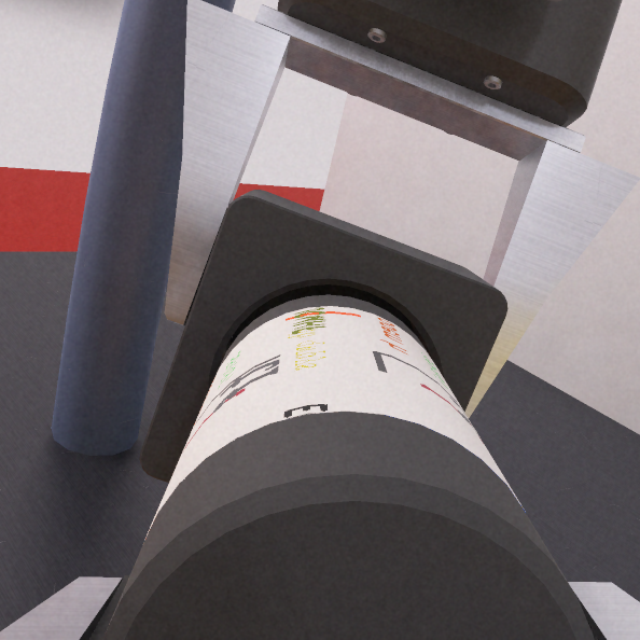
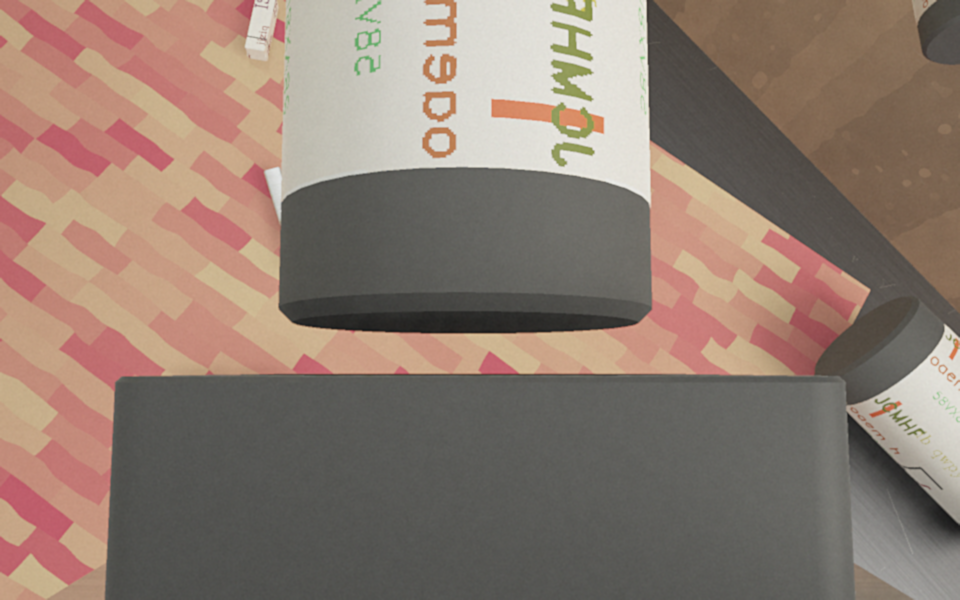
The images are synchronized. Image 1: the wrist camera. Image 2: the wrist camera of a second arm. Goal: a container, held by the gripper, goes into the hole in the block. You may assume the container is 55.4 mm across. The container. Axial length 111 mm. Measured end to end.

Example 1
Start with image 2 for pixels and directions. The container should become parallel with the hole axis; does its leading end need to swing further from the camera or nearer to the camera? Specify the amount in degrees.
0 degrees
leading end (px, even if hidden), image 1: [326, 405]
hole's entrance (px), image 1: [326, 396]
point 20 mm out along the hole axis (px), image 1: [329, 421]
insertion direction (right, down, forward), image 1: [-0.03, -0.19, 0.98]
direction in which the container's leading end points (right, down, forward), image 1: [-0.03, -0.20, 0.98]
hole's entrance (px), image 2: [464, 374]
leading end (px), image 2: [466, 325]
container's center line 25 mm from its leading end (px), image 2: [466, 164]
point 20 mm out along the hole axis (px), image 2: [464, 243]
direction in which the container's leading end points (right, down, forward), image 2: [0.00, 1.00, -0.10]
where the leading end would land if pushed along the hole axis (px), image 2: [466, 374]
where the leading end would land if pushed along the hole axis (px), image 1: [326, 396]
